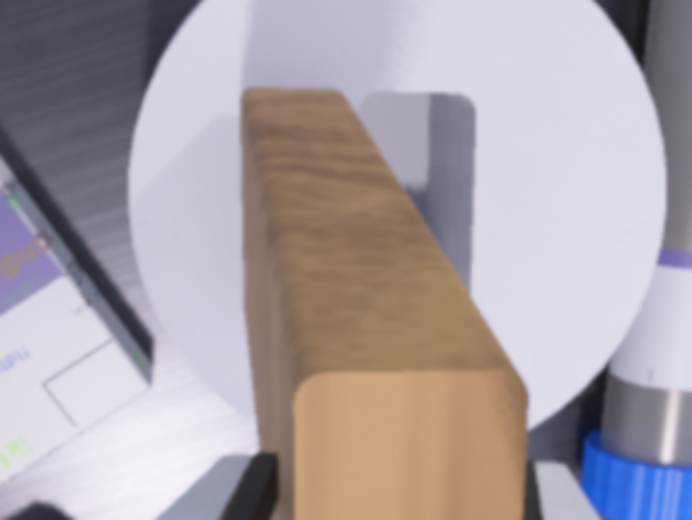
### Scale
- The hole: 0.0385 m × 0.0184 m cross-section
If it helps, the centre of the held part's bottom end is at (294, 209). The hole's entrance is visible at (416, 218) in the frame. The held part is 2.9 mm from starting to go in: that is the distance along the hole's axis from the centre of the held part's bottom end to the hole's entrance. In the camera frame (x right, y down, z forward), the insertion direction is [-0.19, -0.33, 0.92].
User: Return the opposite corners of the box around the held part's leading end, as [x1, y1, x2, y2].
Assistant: [238, 86, 347, 323]

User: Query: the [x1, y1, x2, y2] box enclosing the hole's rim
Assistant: [357, 90, 477, 339]

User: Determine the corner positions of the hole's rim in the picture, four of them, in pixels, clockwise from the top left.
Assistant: (358, 90), (477, 93), (470, 338), (357, 339)

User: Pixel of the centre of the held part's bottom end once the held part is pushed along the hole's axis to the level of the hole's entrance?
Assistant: (293, 207)

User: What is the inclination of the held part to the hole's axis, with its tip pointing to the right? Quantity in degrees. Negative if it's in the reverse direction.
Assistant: 0

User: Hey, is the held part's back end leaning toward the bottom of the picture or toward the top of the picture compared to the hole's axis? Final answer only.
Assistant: Down

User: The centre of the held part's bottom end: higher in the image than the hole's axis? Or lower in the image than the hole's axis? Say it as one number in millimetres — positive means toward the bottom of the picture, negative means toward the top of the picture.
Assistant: -2.3

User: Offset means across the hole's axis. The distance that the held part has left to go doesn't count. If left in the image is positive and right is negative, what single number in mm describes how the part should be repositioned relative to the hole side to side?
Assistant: -19.2 mm
